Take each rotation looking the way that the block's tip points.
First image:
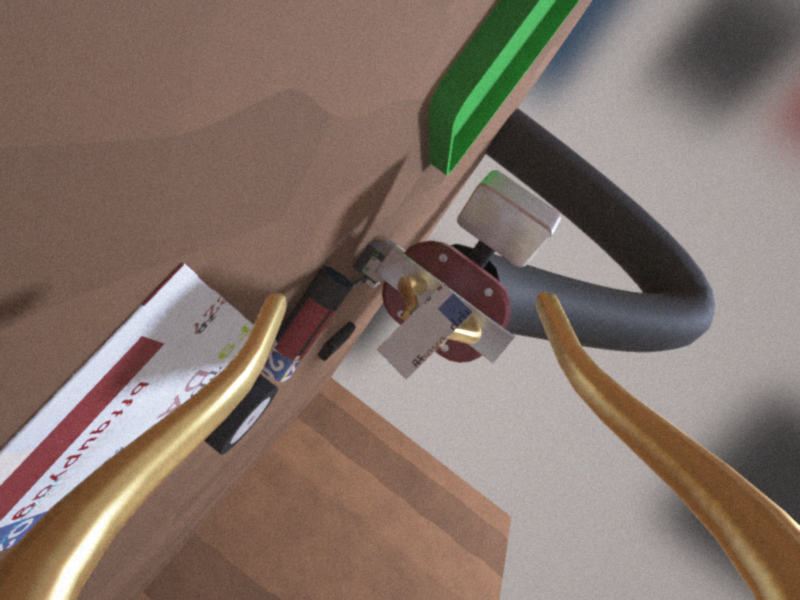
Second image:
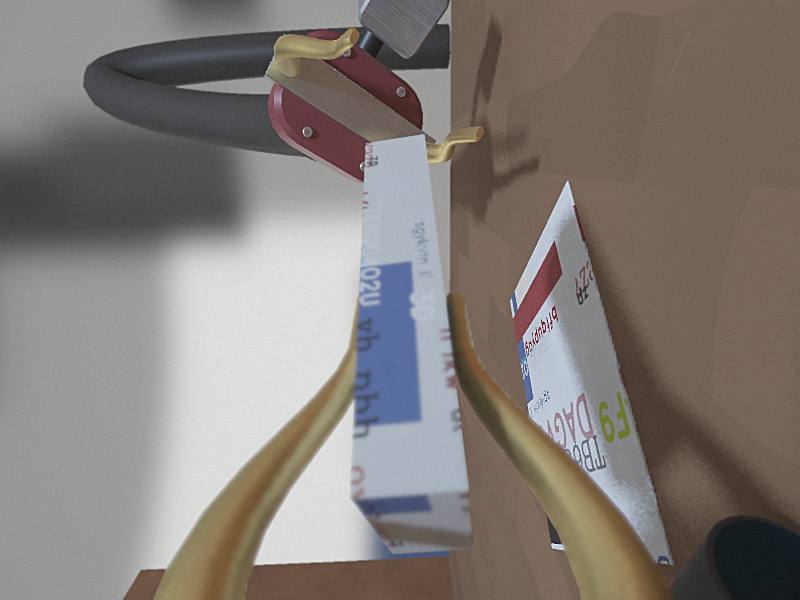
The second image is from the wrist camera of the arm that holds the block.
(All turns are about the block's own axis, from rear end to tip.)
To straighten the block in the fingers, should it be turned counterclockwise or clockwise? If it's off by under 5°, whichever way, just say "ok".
clockwise

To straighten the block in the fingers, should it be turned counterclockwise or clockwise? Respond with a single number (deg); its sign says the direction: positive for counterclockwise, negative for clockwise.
-7
